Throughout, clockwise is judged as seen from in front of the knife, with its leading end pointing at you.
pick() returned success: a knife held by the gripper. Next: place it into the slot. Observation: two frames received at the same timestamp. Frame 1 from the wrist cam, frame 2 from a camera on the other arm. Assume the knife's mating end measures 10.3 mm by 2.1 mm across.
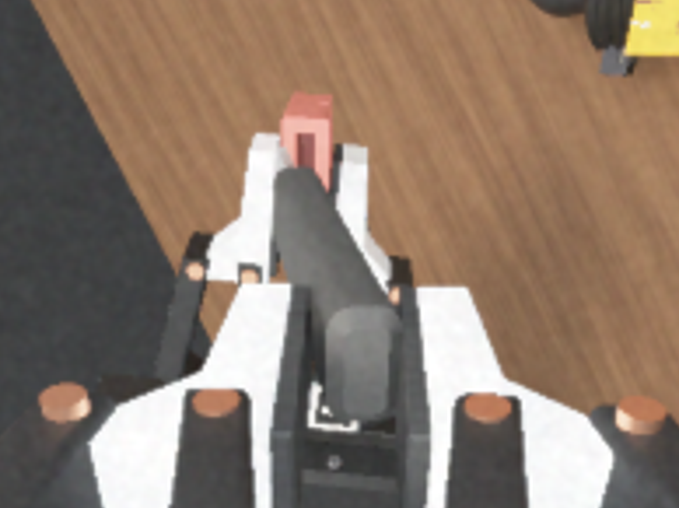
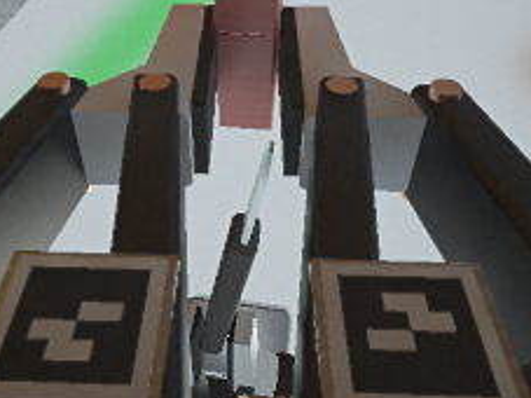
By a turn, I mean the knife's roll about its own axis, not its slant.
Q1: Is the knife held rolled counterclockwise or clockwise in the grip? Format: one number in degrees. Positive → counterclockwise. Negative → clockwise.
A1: 0.0

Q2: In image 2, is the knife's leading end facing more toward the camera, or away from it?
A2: Toward
